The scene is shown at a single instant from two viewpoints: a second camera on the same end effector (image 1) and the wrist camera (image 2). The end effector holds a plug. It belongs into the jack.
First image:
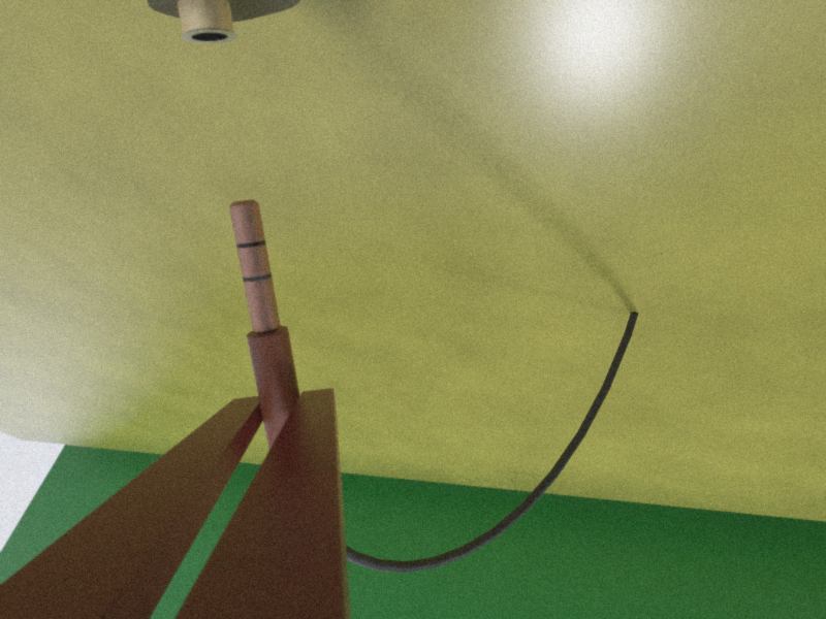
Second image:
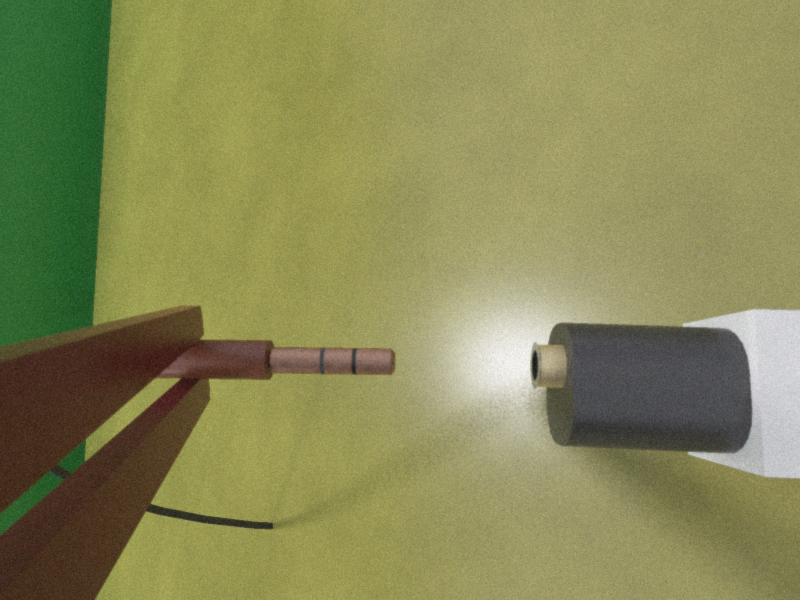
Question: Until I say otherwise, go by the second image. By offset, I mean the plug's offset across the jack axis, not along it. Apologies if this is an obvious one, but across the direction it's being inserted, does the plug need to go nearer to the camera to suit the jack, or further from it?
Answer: nearer
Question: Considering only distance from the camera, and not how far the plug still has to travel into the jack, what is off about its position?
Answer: It is too far from the camera
